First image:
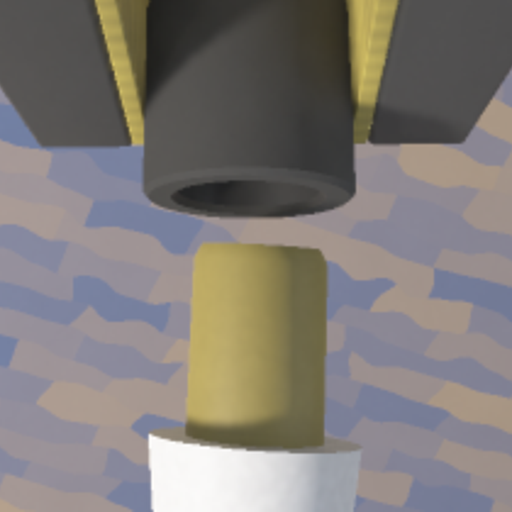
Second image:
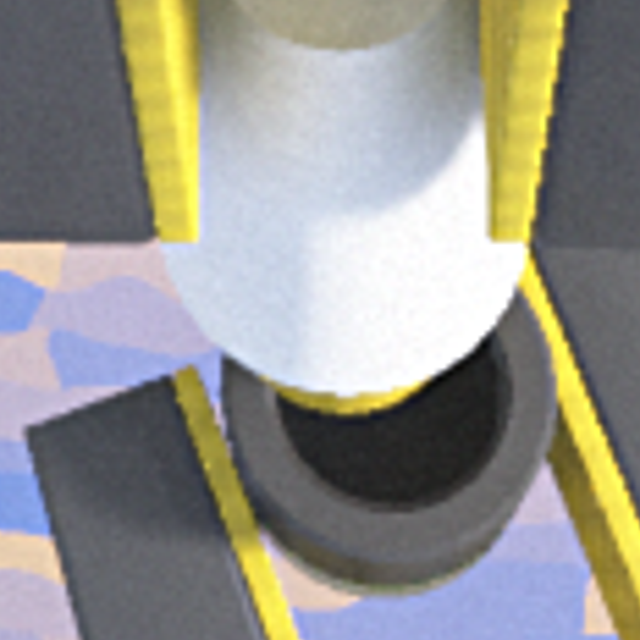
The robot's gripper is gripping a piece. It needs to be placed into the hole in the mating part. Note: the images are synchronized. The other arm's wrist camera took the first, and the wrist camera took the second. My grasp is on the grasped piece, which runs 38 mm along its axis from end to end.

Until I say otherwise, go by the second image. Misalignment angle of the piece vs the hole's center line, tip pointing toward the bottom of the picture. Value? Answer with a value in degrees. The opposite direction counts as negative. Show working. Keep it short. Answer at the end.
Tip at [342, 311]
30 mm back along its center line: [339, 32]
If it were straight, that would be at [345, 163]
The difference has a component of 132.4 px toward the top of the picture
At about 30.0 px/mm, that's 132.4 / 30.0 = 4.4 mm
Its rear end leans asin(4.4 / 30) = 8° that way, so its tip points toward the bottom of the picture
Answer: 8

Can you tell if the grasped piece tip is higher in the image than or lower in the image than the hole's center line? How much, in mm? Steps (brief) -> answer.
Tip at [342, 311], hole at [387, 386]
Gap along the axis ≈ 2.6 mm
Pushed straight in, it lands at [341, 321]
Its miss has a component of 65.6 px toward the top of the picture
Scale that way ≈ 23.81 px/mm
Offset = 65.6 / 23.81 = 2.8 mm
Answer: 2.8 mm higher
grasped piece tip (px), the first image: [261, 246]
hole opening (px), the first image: [248, 198]
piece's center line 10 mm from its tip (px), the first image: [255, 401]
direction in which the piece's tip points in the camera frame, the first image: [0.06, -0.96, 0.27]
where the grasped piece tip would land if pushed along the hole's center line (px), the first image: [260, 208]

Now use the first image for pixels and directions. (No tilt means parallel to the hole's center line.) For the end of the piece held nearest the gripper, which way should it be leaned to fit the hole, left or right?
right

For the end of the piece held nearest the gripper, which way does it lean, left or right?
left
